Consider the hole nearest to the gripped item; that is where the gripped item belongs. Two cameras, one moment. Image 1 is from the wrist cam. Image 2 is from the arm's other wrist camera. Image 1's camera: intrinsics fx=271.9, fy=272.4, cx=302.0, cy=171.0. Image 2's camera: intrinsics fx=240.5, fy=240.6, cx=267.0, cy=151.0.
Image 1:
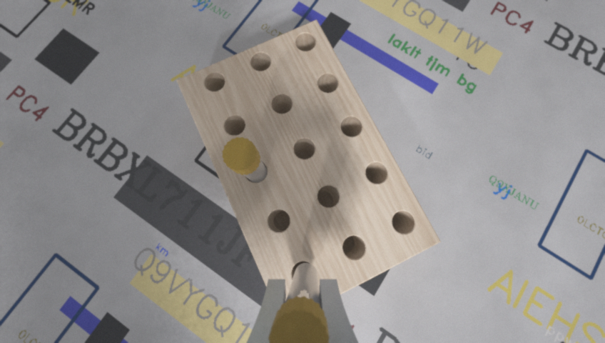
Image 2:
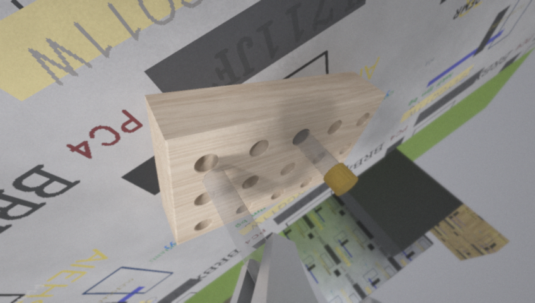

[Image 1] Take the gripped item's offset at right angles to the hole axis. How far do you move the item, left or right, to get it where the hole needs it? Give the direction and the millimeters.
1.6 mm left

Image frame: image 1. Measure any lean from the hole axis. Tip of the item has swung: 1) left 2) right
2

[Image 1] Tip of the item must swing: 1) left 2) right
1

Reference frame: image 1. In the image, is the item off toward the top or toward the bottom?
Top

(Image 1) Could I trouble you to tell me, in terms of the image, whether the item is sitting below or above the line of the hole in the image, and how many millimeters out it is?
Above, 1.0 mm

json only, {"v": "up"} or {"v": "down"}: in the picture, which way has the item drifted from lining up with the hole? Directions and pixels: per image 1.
{"v": "up"}
